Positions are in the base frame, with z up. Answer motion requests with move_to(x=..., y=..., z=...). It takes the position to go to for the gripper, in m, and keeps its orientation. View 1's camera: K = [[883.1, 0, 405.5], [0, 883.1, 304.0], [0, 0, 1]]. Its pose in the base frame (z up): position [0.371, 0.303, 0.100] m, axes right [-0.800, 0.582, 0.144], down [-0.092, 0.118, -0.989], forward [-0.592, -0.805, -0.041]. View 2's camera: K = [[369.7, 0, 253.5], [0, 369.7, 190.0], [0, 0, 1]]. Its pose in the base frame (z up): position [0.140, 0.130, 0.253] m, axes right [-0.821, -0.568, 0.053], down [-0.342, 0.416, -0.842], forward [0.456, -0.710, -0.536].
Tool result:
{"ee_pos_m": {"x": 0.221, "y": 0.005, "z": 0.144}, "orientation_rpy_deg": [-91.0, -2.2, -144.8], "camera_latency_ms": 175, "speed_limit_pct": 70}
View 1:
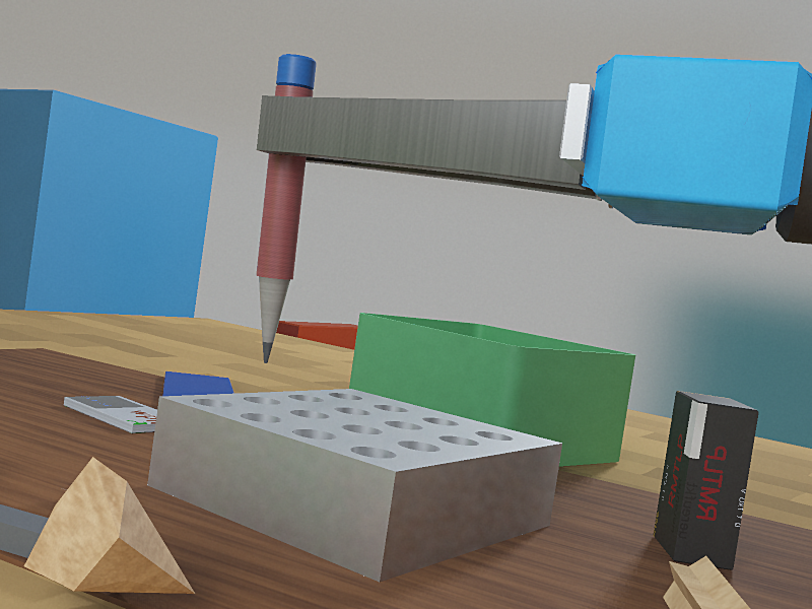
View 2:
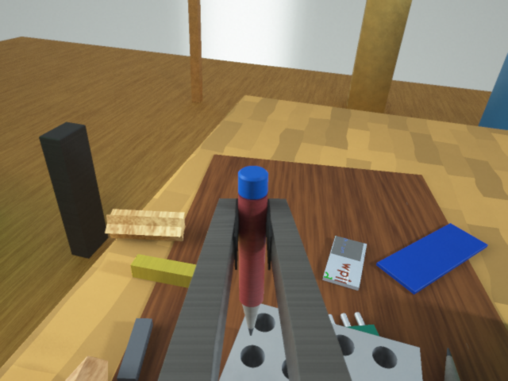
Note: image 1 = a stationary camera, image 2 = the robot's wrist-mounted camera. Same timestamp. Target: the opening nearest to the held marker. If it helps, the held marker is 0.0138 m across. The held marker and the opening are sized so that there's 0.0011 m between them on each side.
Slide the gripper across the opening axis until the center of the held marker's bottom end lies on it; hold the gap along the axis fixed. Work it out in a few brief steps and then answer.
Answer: Now at {"x": 0.221, "y": 0.005, "z": 0.144}
Move by {"x": -0.002, "y": -0.001, "z": 0.000}
x: 0.221 - 0.002 = 0.219
y: 0.005 - 0.001 = 0.004
z: 0.144 + 0.000 = 0.144
Answer: move_to(x=0.219, y=0.004, z=0.144)
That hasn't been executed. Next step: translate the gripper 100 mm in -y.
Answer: move_to(x=0.221, y=-0.095, z=0.144)
